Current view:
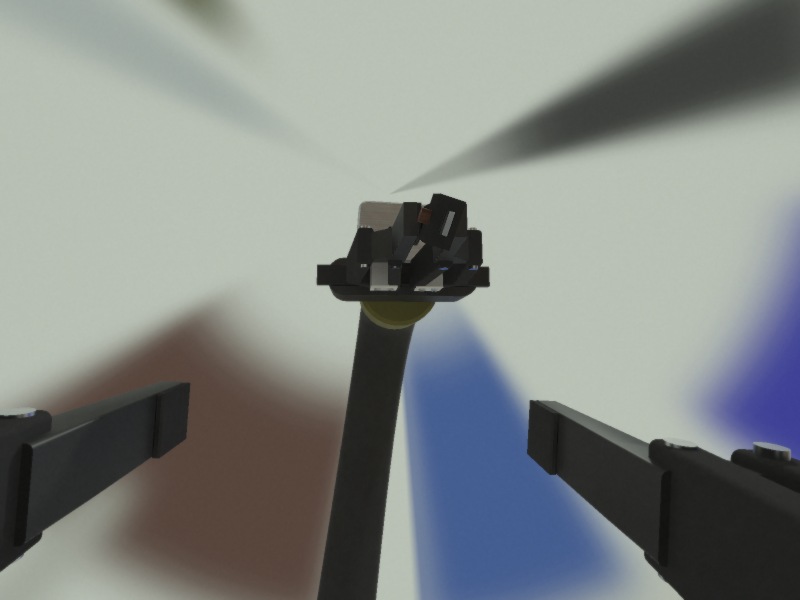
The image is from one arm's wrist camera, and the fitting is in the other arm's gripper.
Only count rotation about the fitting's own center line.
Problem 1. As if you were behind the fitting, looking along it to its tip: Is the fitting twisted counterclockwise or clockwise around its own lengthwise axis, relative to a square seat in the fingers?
Counterclockwise
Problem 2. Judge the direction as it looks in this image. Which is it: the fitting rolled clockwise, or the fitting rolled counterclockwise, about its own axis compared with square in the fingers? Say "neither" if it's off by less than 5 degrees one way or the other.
Clockwise
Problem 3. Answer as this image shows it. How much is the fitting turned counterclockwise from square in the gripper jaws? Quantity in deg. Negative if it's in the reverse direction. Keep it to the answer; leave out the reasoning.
-16
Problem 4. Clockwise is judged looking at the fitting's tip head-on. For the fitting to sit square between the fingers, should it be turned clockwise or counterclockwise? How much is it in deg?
Counterclockwise, 16 degrees
